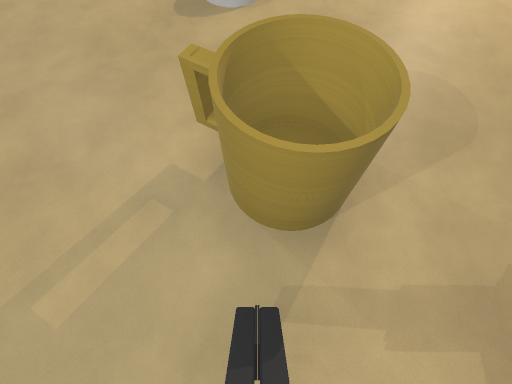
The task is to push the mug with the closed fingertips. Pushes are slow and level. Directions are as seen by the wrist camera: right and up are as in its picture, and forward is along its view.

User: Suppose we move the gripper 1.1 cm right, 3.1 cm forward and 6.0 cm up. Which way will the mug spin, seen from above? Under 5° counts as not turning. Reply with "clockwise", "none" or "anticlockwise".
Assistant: none
